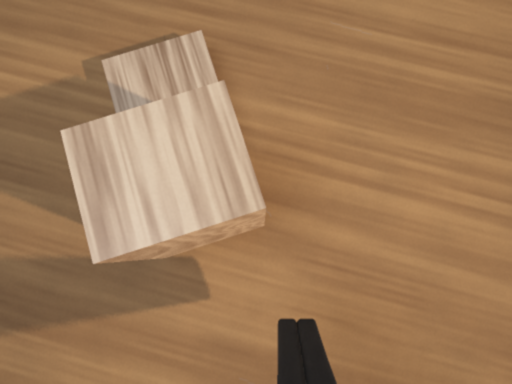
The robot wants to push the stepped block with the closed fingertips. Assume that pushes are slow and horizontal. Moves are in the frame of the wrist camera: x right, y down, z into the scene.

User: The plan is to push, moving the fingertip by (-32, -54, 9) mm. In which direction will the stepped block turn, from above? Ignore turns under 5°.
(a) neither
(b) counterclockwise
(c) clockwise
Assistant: b

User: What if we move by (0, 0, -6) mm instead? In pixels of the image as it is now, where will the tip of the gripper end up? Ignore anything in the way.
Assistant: (298, 345)

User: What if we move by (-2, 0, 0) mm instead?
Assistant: (288, 336)

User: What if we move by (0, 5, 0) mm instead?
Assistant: (295, 352)
